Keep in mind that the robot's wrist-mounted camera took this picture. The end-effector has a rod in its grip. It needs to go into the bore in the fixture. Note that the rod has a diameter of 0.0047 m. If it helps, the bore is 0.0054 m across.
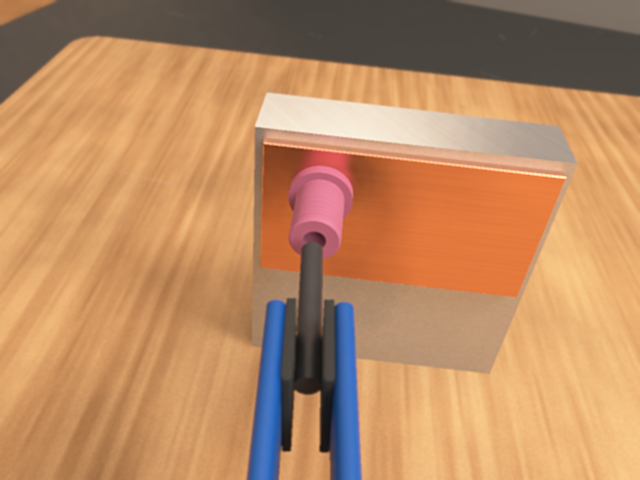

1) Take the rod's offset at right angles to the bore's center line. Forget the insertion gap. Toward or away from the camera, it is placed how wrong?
Too much toward the camera
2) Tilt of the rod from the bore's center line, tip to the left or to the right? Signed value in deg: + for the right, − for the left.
-4
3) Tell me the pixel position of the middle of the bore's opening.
(314, 240)
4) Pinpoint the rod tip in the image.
(312, 250)
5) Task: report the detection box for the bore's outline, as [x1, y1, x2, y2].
[302, 231, 326, 249]
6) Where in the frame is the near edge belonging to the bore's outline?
(315, 231)
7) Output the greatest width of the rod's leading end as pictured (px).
22 px
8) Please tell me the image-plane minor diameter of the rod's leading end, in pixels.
17 px
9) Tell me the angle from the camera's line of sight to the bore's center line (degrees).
39 degrees
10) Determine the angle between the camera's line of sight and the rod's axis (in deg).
40 degrees
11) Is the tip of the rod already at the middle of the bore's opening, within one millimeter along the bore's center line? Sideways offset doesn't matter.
No
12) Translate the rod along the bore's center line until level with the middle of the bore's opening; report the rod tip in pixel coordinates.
(315, 228)
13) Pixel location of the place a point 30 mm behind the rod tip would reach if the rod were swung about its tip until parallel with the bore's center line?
(296, 361)
